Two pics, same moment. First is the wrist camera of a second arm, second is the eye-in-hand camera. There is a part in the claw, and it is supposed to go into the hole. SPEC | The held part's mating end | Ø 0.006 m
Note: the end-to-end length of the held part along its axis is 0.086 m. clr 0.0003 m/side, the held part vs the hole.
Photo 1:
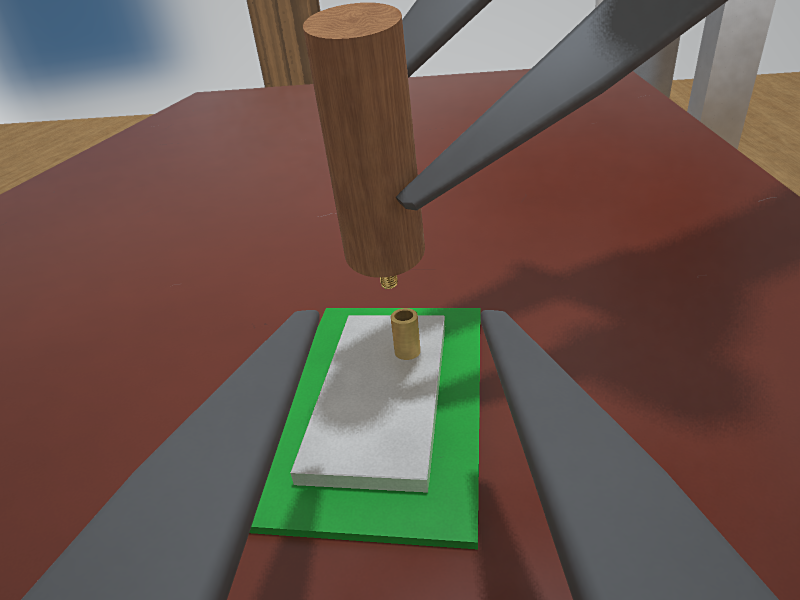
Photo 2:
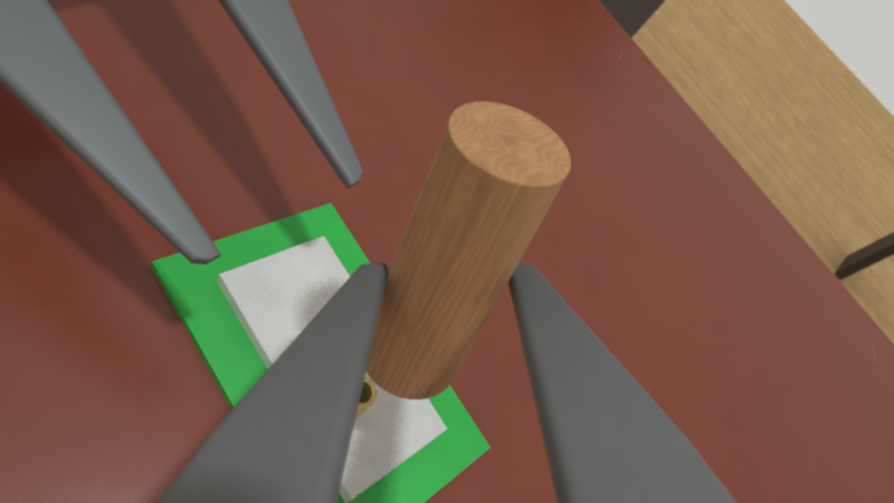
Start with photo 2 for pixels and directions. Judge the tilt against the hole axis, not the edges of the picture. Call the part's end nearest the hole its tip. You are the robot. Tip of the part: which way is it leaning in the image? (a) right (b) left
a
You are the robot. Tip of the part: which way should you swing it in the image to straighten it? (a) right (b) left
b
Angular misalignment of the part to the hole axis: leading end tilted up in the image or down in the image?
down
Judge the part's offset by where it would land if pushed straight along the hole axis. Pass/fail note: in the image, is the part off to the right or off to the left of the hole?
Off to the right
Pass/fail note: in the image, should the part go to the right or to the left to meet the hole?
To the left
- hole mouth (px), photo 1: (403, 315)
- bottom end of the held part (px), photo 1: (389, 283)
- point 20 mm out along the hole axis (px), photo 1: (399, 265)
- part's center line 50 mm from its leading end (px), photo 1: (371, 156)
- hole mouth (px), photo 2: (362, 391)
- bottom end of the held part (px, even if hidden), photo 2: (395, 382)
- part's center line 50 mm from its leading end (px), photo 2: (449, 269)
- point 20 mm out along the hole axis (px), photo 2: (388, 367)
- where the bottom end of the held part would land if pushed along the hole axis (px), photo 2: (381, 395)
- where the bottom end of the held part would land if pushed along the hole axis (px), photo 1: (392, 309)
